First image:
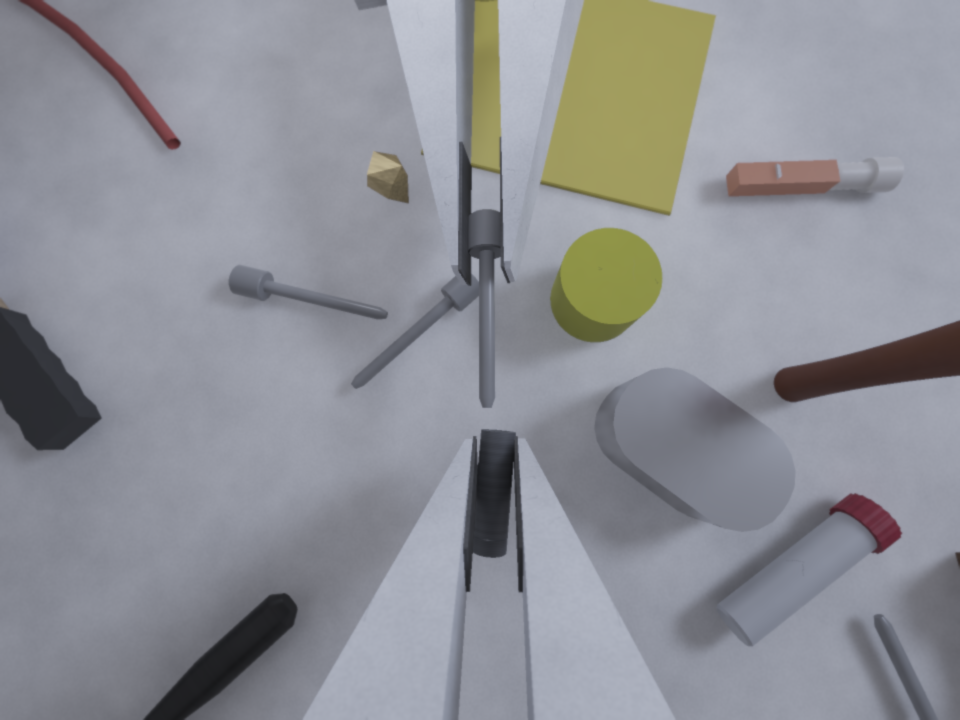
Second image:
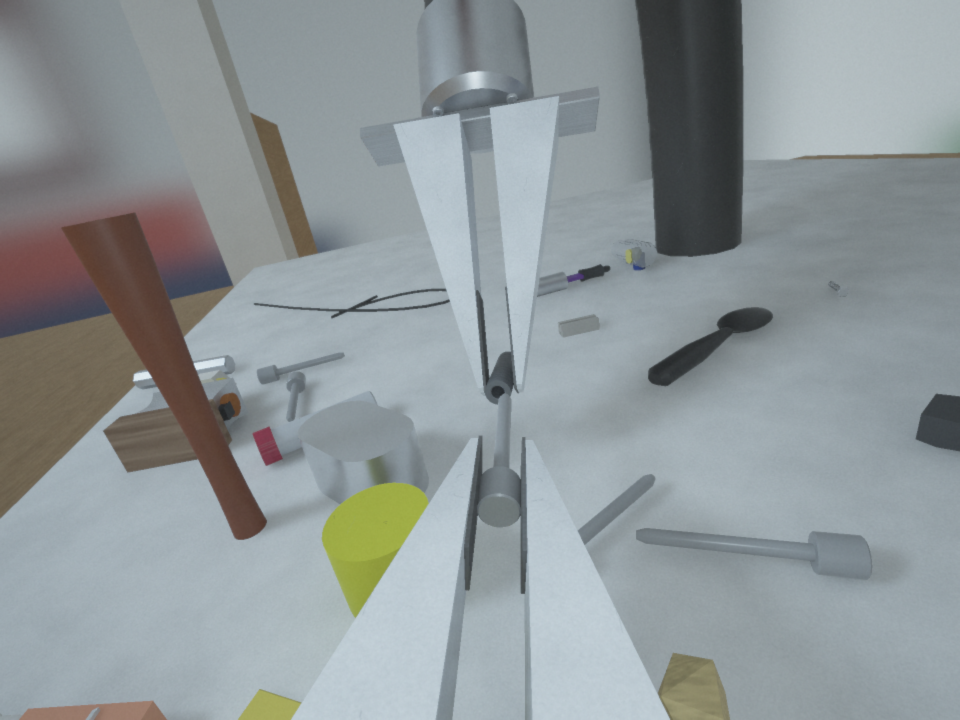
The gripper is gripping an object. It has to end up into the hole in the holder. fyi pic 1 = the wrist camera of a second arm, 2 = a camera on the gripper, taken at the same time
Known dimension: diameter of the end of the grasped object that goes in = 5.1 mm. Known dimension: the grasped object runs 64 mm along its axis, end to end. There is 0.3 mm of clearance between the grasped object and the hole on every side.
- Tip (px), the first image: x=487, y=407
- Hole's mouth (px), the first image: x=498, y=430
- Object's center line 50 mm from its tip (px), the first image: x=486, y=256
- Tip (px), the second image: x=505, y=396
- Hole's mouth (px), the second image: x=497, y=392
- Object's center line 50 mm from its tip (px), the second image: x=500, y=479
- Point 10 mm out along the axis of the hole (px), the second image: x=494, y=403
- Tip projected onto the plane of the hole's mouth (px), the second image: x=507, y=389
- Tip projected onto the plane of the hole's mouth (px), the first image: x=485, y=429
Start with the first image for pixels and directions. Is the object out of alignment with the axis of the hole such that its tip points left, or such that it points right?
Right
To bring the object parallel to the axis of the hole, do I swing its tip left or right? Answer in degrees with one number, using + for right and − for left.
-5.0
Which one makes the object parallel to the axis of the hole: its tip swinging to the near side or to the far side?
Far side
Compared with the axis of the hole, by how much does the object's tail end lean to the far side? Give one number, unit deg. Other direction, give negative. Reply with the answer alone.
6.3
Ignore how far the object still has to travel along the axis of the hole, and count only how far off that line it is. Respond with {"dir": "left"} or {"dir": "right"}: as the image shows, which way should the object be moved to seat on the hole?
{"dir": "right"}
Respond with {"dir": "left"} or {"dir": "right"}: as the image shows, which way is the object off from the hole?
{"dir": "left"}
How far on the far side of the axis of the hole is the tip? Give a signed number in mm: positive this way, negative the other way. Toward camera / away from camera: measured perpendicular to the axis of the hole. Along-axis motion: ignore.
-1
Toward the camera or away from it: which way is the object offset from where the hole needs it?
Toward
